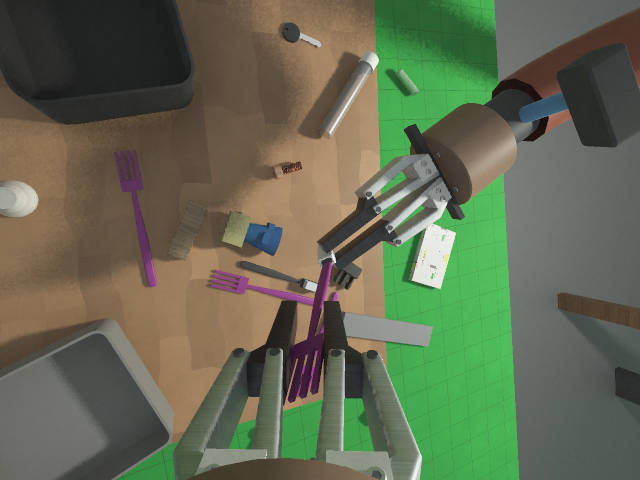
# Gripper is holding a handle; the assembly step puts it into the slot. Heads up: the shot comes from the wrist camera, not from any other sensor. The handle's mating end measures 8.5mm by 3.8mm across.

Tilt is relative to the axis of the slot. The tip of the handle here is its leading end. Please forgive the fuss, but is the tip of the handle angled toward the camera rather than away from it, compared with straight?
Yes
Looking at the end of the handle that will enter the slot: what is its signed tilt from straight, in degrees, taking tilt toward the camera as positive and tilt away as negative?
3°
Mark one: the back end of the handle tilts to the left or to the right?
left
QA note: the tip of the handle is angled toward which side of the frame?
Right
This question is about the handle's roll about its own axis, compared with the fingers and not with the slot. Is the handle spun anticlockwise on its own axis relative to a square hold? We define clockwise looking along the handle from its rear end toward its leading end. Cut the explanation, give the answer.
Yes
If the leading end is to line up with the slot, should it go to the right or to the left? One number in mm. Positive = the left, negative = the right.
0.6
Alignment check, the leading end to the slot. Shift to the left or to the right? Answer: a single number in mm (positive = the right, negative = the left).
-0.6
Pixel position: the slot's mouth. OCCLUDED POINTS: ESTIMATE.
(326, 261)
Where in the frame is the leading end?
(327, 263)
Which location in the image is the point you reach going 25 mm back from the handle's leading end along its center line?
(324, 277)
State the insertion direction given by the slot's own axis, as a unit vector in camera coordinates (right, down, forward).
[0.00, -0.27, 0.96]
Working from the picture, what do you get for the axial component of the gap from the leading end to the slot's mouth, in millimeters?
0.5
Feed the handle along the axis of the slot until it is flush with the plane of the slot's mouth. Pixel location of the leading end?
(327, 263)
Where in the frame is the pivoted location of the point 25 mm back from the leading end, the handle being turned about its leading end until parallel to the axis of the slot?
(328, 276)
